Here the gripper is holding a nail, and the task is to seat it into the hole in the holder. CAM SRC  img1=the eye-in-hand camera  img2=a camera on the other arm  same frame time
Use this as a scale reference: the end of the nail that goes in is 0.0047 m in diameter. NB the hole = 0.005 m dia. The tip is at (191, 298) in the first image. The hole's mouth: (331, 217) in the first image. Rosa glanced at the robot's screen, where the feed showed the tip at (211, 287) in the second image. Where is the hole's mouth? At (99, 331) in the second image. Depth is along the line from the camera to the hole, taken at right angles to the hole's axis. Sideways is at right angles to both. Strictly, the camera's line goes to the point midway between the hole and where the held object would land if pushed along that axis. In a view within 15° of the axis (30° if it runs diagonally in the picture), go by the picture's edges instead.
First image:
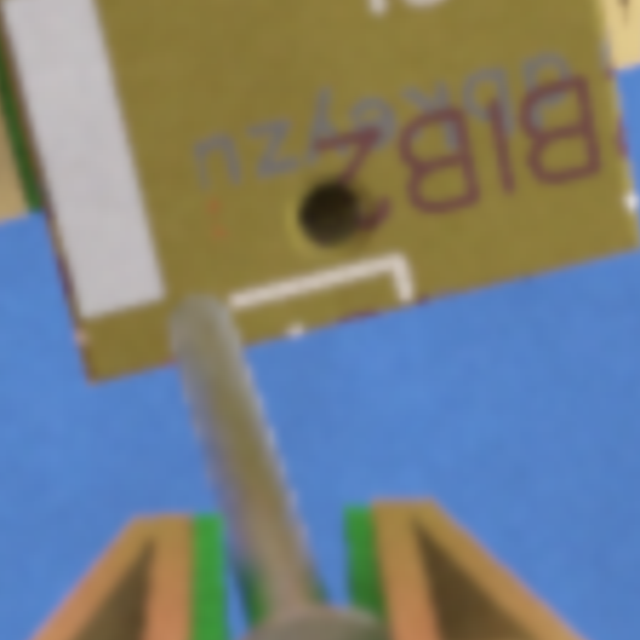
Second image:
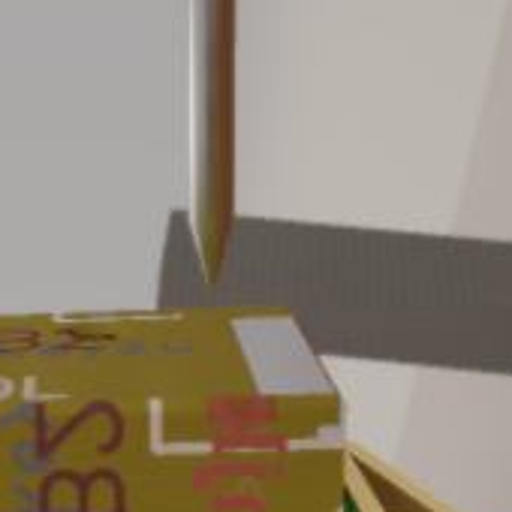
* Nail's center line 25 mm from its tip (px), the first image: (225, 409)
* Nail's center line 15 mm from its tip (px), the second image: (211, 138)
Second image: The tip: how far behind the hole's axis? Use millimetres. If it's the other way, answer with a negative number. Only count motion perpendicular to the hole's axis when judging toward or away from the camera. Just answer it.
3.1
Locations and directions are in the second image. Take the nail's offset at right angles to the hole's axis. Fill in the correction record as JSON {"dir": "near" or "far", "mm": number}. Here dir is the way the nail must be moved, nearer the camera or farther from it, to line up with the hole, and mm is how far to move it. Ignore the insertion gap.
{"dir": "near", "mm": 3.1}
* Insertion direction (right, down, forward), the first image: [-0.09, -0.34, 0.94]
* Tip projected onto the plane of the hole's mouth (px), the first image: (188, 286)
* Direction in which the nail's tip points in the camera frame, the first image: [-0.09, -0.36, 0.93]
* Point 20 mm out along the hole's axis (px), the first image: (371, 287)
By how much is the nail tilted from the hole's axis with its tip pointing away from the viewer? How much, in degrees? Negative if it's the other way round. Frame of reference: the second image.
-1
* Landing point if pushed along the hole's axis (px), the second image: (211, 320)
